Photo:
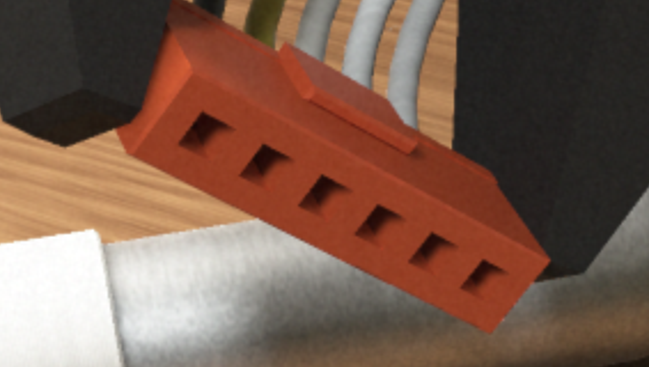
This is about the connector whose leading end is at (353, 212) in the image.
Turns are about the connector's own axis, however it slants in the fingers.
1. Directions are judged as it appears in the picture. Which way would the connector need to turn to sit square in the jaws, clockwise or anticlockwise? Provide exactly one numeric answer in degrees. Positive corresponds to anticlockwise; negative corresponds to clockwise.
6.7
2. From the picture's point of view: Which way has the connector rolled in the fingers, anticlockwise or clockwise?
Clockwise
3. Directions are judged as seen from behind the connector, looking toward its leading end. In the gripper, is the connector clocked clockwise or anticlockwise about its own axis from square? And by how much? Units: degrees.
6.7 degrees anticlockwise
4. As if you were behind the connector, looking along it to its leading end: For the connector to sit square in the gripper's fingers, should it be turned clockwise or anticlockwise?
Clockwise
